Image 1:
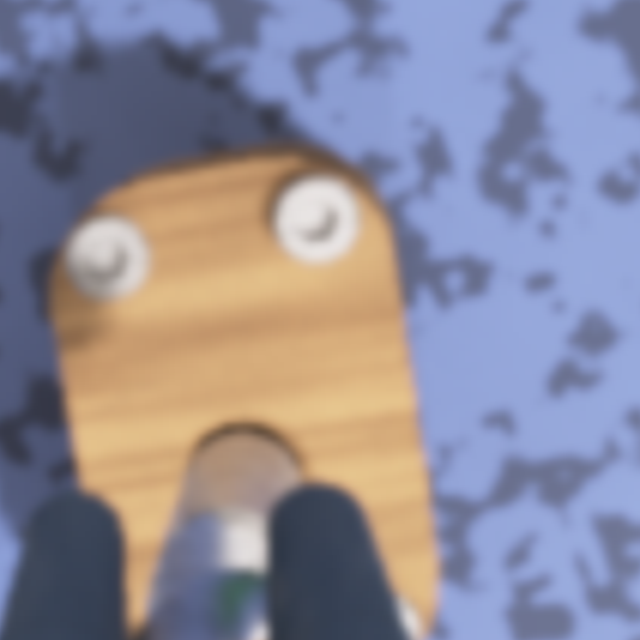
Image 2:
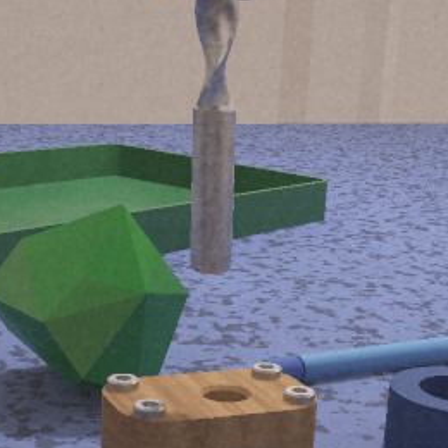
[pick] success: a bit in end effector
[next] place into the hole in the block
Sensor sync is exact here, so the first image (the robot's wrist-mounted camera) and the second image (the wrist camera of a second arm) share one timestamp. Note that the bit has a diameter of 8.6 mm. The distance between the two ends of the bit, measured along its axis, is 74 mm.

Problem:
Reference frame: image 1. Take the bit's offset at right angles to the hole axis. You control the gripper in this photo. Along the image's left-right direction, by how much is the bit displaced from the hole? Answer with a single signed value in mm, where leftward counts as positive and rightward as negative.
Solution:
-1.3 mm

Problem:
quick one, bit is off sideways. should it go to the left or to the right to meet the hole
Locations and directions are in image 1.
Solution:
to the left

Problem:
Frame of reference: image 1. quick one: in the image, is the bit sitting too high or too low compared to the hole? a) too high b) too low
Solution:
a

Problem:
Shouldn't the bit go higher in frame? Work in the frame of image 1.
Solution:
No

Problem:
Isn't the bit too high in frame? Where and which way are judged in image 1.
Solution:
Yes
